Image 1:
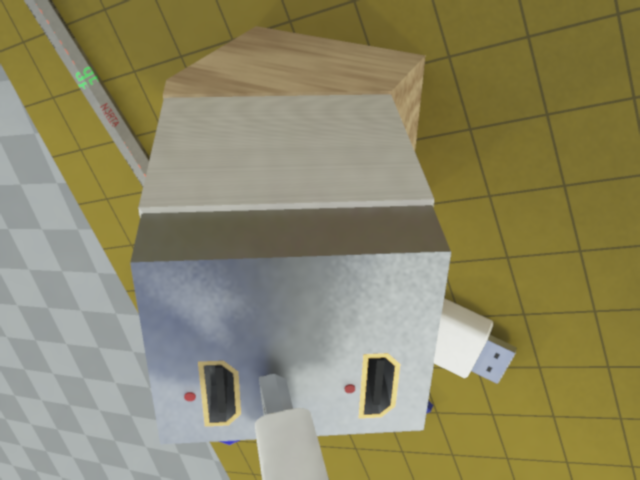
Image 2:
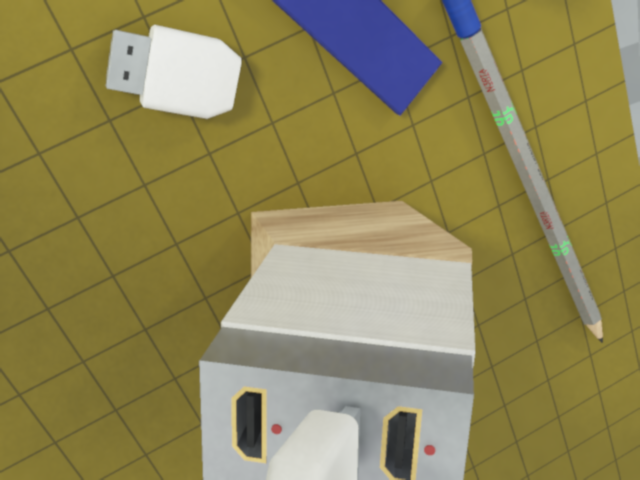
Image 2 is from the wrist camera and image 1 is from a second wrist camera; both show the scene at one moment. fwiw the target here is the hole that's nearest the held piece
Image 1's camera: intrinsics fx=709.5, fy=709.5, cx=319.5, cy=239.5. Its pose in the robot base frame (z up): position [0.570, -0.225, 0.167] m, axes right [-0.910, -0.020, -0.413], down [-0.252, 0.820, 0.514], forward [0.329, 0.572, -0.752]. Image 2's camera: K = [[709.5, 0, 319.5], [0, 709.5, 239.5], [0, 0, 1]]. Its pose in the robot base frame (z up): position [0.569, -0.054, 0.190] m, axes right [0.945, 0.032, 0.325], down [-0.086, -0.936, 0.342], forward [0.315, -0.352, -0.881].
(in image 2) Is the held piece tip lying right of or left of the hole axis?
Left

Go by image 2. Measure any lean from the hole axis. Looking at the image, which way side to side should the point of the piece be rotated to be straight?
Left

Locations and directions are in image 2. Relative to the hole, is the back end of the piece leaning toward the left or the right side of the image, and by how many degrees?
Toward the left side, 10 degrees

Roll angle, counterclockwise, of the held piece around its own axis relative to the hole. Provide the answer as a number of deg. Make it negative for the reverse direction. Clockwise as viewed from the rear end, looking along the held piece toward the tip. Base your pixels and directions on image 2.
3

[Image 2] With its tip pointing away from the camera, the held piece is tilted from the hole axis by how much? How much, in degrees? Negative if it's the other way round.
8

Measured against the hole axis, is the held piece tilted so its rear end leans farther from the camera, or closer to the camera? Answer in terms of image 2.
Closer
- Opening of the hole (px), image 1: (220, 394)
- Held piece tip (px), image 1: (274, 397)
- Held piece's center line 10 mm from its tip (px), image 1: (285, 447)
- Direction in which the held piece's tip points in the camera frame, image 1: [-0.23, -0.67, 0.70]
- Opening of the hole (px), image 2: (400, 445)
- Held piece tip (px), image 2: (347, 442)
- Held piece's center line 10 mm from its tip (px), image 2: (330, 469)
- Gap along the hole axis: 1.2 mm
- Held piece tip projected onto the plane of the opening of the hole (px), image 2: (348, 438)
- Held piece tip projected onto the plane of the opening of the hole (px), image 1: (274, 391)

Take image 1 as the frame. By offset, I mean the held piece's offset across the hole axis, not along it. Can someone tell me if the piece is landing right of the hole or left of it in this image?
It's landing right of it.
